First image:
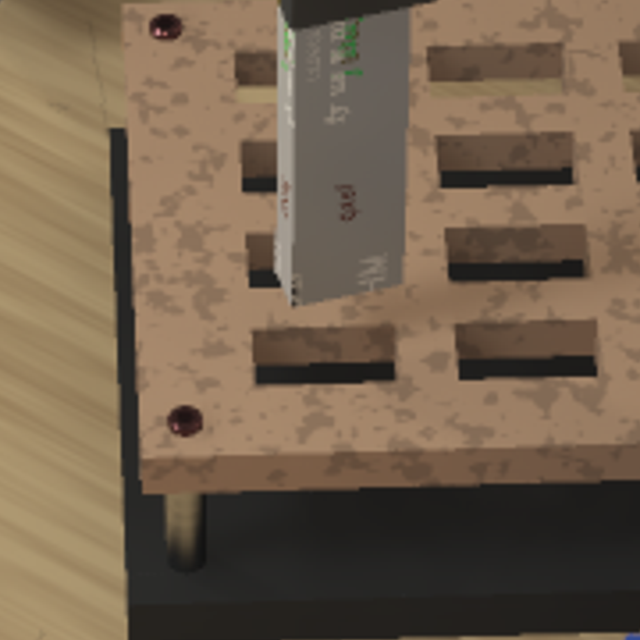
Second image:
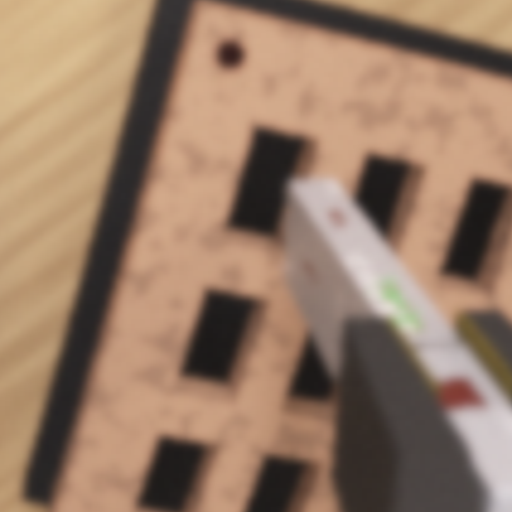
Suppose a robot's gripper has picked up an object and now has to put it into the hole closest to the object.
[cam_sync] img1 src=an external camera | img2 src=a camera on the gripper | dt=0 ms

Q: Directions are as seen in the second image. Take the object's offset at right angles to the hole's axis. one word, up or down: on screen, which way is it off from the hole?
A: down
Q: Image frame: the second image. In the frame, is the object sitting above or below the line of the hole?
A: Below
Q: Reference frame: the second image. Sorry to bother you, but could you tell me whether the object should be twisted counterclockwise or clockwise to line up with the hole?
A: Clockwise
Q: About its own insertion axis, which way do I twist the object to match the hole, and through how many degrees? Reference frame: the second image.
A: Clockwise, through 15 degrees.
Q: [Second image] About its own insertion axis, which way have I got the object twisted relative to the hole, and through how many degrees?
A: Counterclockwise, through 15 degrees.
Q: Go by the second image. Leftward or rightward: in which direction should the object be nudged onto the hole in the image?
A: Leftward
